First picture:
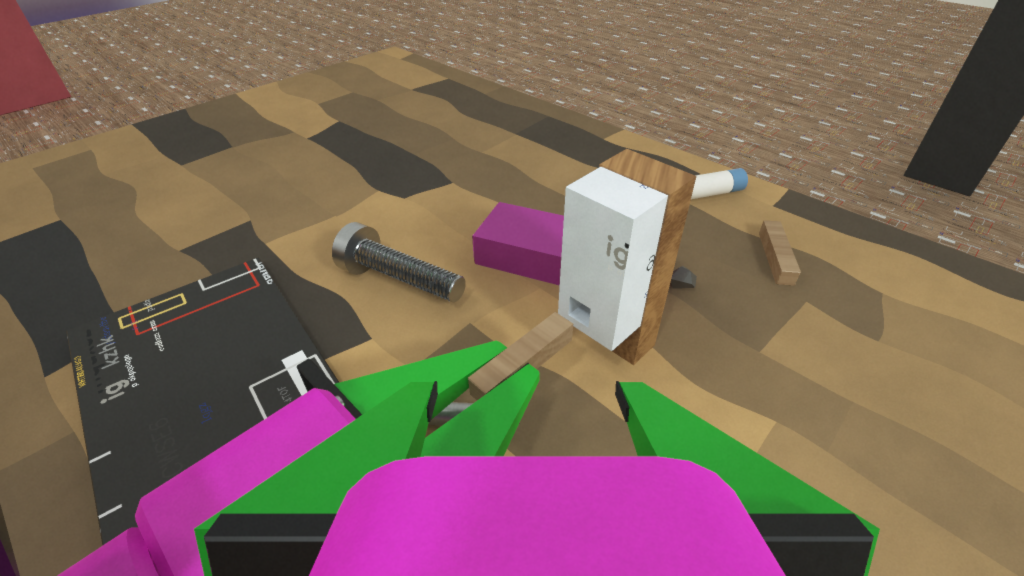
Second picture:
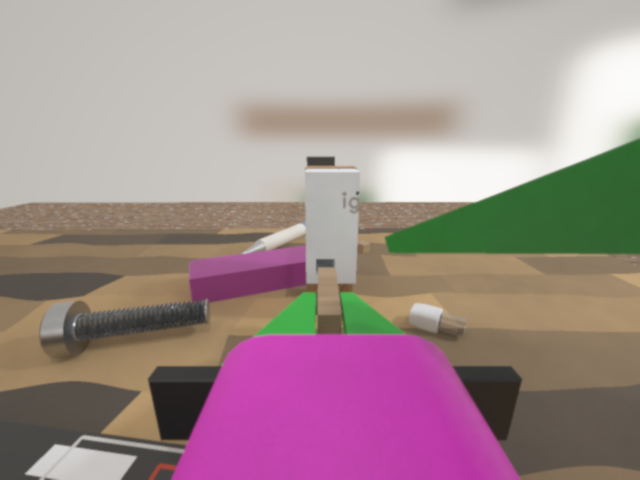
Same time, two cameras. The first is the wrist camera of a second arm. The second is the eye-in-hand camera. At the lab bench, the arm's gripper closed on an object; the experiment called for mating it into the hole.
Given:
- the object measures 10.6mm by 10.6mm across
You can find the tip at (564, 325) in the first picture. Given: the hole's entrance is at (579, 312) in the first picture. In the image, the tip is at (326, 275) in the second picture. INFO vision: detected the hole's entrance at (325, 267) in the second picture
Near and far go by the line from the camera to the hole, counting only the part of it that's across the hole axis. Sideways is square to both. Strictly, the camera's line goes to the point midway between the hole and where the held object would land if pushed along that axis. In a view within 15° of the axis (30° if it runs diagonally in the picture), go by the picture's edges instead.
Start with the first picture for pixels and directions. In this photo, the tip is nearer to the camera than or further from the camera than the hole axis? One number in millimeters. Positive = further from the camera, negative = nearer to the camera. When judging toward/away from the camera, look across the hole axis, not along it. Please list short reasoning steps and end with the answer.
The first picture: tip at (564, 325), hole at (579, 312)
The second picture: tip at (326, 275), hole at (325, 267)
Let g be the gap along the axis, d the offset away from the first picture's camera, and s the offset downward in the first picture
s ≈ 0.6 mm
In the first picture it looks 9.0 mm out along the axis: 0.81 g + 0.58 d = 9.0
In the second picture it looks 0.7 mm across the axis (right is positive): -0.56 d + 0.83 s = 0.7
Solving: g = 11.4 mm, d = -0.4 mm
So: -0.4
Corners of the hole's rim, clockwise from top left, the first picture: (569, 296), (590, 308), (588, 327), (568, 314)
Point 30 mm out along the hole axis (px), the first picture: (534, 347)
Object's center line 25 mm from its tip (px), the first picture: (525, 356)
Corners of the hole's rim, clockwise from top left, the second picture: (315, 259), (334, 259), (334, 276), (316, 276)
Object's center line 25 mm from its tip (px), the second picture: (327, 295)
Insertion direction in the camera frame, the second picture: [0.00, -0.30, 0.95]
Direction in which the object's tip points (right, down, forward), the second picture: [0.00, -0.30, 0.95]
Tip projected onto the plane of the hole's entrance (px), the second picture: (326, 268)
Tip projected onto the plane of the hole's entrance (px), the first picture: (580, 312)
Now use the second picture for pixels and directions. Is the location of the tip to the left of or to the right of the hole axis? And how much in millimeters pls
0.7 mm right
